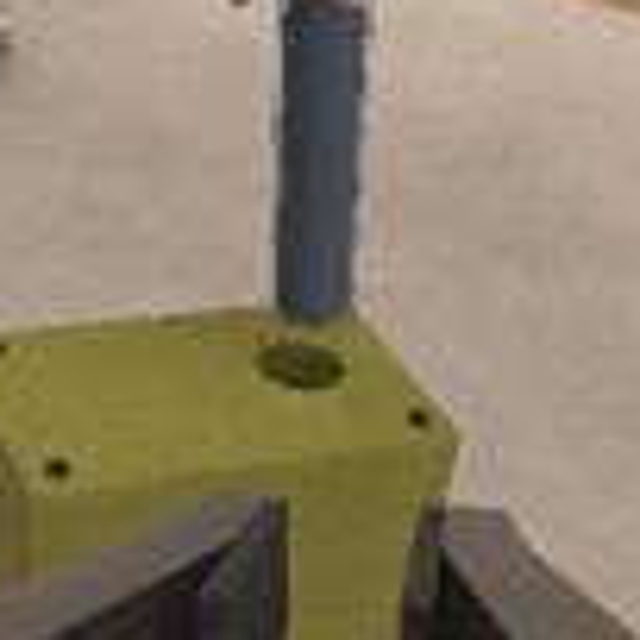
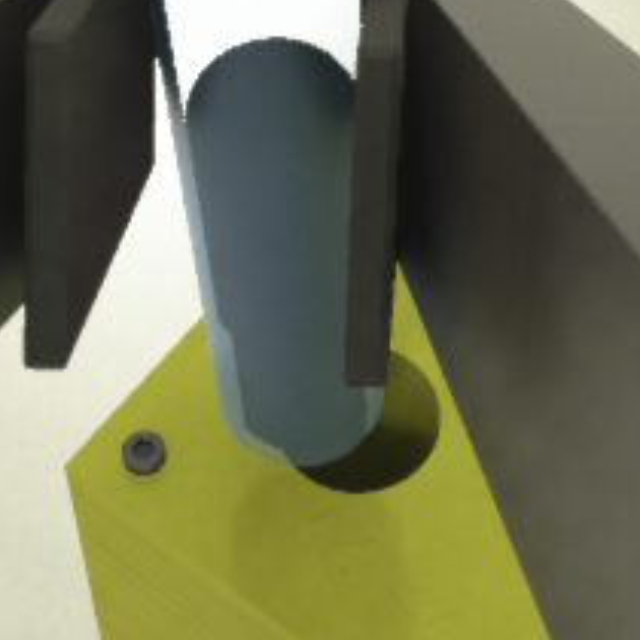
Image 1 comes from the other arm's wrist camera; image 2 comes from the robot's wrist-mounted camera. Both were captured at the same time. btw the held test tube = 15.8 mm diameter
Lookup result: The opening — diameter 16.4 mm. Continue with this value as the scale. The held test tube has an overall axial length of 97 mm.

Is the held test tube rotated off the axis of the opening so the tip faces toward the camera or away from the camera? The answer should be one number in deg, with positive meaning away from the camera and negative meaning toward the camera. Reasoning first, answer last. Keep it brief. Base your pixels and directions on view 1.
If it were straight, the held test tube would be seen about 60° from end-on
It's seen about 64° from end-on
Its tail end leans 64 - 60 = 4° away from the camera, so its tip points toward the camera
Final answer: -4

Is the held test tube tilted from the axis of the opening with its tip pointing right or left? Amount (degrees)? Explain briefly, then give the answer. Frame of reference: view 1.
Tip at (311,314)
50 mm back along its center line: (324,36)
If it were straight, that would be at (351,46)
The difference has a component of 28.0 px left
At about 6.17 px/mm, that's 28.0 / 6.17 = 4.5 mm
Its tail end leans asin(4.5 / 50) = 5° that way, so its tip points right
Final answer: Right, 5°

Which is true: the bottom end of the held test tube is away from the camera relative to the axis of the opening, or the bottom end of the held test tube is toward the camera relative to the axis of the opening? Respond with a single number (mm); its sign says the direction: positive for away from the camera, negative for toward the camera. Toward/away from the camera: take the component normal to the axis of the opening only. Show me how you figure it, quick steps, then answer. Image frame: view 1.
View 1: tip at (311,314), opening at (299,366)
View 2: tip at (301,391), opening at (357,416)
Let g be the gap along the axis, d the offset away from view 1's camera, and s the offset to the right in view 1
s ≈ 0.9 mm
In view 1 it looks 9.5 mm out along the axis: 0.85 g + 0.52 d = 9.5
In view 2 it looks -5.3 mm across the axis (right is positive): -0.91 d - 0.42 s = -5.3
Solving: g = 7.9 mm, d = 5.4 mm
Final answer: 5.4
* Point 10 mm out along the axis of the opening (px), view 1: (306,317)
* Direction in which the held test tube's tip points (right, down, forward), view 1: [-0.07, 0.83, 0.55]
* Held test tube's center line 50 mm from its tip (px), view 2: (276,140)
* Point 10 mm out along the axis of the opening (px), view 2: (357,366)
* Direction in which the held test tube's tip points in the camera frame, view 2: [0.03, 0.54, 0.84]
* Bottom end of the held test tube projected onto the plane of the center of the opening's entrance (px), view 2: (303,429)
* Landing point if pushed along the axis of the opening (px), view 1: (306,351)
